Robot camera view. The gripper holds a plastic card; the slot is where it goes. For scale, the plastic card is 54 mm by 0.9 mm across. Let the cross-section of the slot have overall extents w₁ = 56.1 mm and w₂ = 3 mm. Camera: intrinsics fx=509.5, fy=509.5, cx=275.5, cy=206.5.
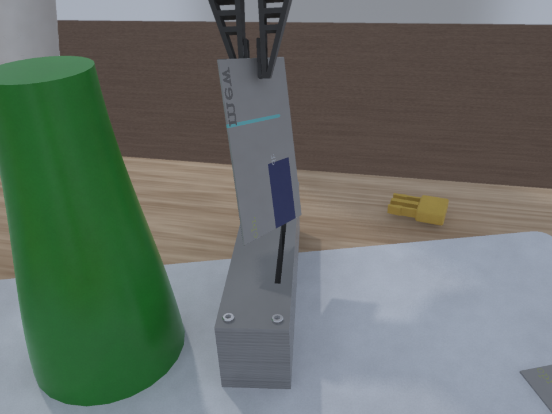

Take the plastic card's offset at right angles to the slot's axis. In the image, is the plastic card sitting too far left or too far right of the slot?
Left

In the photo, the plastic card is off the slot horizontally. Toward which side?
The left side

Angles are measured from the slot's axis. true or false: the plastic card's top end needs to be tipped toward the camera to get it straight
true

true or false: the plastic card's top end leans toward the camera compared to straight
false

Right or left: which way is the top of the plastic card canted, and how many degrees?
Left, 4.7 degrees
